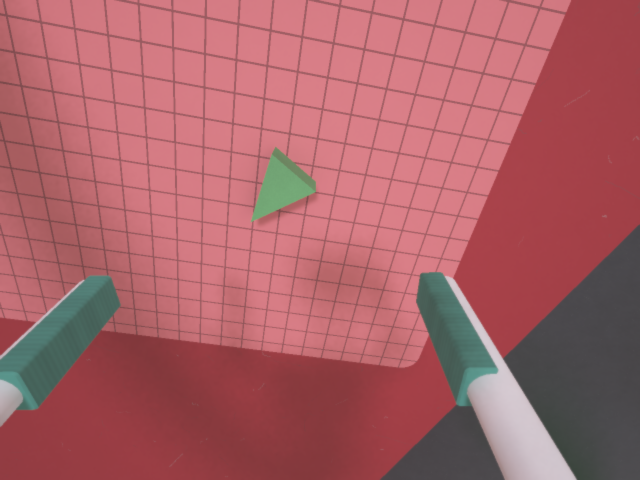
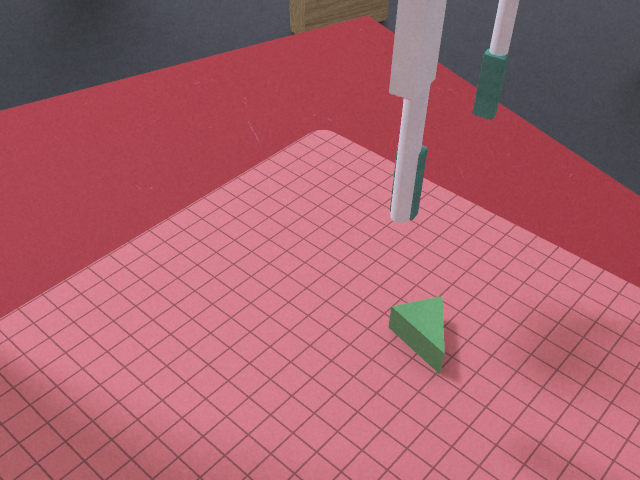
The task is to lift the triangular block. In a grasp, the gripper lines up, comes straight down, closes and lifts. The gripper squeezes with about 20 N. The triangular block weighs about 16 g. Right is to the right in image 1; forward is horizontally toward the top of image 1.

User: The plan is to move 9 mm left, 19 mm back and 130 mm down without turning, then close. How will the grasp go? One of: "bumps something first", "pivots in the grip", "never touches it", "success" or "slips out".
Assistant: success

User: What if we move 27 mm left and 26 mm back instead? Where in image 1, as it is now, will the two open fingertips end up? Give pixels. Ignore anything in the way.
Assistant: [62, 347] and [335, 344]

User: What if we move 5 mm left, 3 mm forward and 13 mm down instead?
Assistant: [118, 262] and [395, 259]

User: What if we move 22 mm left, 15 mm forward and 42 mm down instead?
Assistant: [106, 202] and [343, 200]

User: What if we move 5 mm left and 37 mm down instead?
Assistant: [149, 239] and [383, 237]
